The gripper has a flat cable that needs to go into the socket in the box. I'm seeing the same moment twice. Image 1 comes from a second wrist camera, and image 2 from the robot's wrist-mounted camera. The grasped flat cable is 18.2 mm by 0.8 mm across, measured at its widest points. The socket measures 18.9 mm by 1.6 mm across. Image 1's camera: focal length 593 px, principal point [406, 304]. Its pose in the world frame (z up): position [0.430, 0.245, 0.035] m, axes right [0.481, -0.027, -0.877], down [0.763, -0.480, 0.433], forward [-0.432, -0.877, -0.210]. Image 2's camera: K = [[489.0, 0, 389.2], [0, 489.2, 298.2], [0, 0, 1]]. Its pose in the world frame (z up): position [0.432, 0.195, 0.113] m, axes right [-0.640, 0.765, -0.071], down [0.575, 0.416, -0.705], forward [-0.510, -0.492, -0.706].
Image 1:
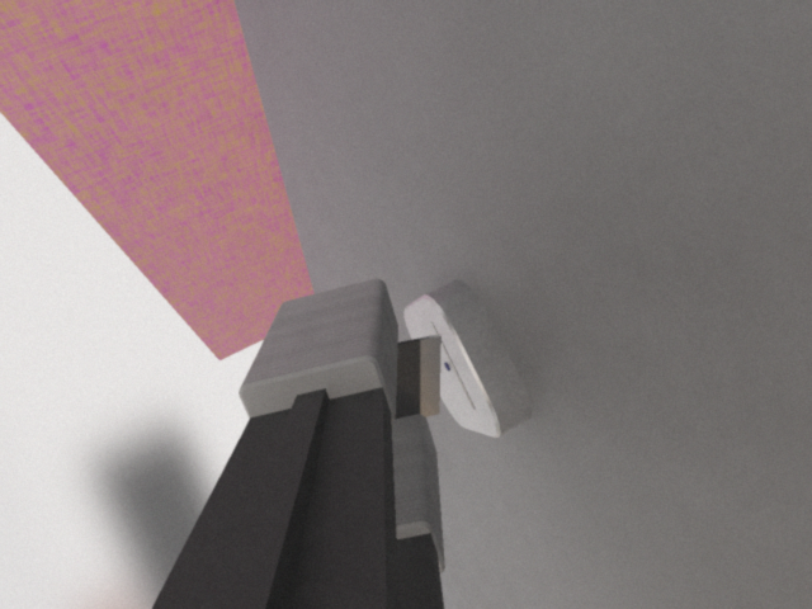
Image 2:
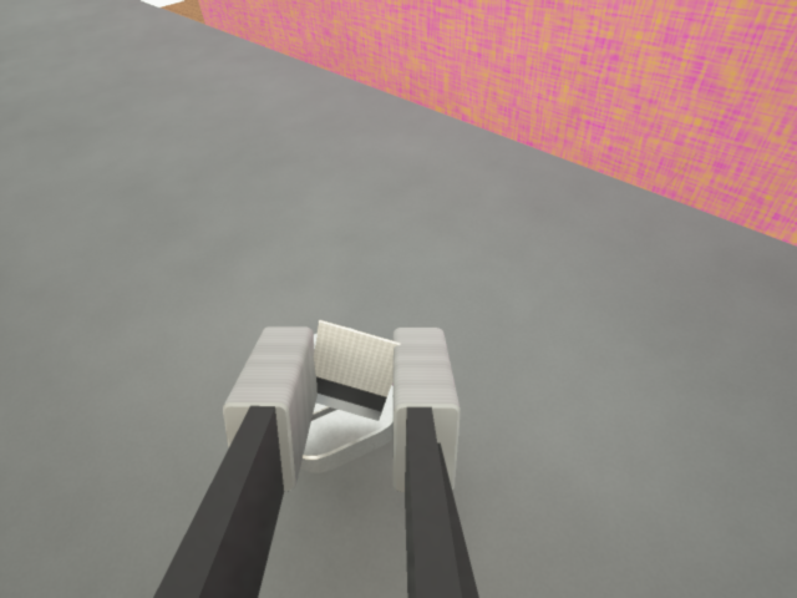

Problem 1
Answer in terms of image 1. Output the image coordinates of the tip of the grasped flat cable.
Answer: [439, 375]
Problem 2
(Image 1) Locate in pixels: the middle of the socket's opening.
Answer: [453, 365]
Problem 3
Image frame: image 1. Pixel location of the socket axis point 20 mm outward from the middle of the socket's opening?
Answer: [362, 413]
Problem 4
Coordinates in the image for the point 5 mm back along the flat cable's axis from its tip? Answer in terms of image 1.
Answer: [414, 380]
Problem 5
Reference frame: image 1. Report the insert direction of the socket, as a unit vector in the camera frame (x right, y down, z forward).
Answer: [0.88, -0.43, 0.21]
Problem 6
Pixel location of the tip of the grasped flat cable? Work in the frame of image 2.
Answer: [343, 409]
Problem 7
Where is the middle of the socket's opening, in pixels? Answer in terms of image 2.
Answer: [338, 405]
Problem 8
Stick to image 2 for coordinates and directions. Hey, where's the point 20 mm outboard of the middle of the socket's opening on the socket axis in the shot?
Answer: [326, 356]
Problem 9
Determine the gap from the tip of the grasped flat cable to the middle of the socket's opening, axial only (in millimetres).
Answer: 4.2 mm
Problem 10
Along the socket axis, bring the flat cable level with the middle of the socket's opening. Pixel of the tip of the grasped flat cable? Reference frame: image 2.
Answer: [345, 418]
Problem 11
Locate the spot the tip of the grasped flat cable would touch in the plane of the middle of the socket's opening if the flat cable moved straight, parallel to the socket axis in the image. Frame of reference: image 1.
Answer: [458, 365]
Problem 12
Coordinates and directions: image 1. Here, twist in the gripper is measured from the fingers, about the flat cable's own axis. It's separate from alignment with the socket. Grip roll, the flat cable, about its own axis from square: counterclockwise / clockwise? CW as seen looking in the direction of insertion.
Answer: Clockwise
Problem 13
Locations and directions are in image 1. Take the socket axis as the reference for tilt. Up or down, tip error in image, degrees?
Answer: Down 14°
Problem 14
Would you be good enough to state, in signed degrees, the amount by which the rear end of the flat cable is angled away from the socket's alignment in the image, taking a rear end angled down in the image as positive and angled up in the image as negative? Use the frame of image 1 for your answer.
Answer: -14°
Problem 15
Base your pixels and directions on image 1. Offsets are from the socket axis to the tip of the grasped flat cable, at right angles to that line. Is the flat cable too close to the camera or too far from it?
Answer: Too close
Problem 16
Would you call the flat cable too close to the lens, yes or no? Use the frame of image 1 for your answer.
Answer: Yes
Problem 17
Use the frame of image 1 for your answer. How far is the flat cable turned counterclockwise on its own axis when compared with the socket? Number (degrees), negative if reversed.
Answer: -36
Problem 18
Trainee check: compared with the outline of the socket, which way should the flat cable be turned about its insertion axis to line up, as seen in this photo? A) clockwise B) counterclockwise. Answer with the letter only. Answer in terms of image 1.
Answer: B
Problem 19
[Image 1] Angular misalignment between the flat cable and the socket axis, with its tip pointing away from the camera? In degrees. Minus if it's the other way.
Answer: 7
